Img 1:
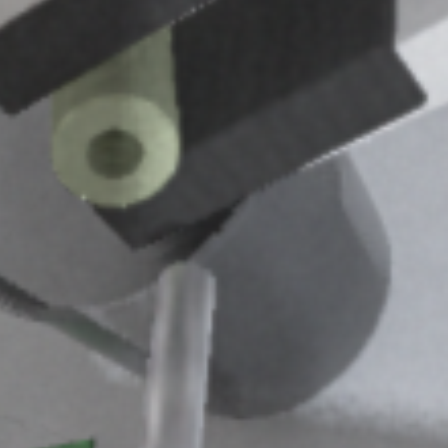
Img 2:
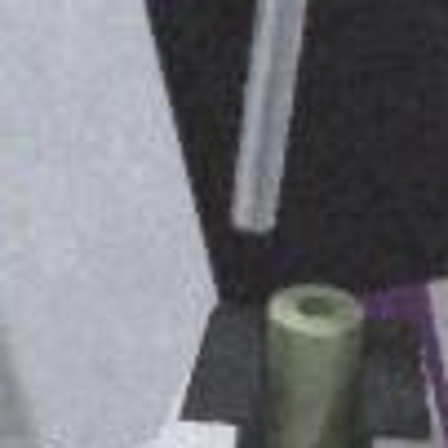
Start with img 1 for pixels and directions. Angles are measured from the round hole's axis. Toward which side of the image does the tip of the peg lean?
Right
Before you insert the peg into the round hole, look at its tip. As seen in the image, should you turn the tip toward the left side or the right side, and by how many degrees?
The left side, 6.4 degrees
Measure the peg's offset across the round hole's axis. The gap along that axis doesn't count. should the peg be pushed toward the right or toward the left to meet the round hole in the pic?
toward the left
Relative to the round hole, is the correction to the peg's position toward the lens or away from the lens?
Toward the lens
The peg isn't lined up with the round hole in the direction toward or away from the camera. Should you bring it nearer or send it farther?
Nearer
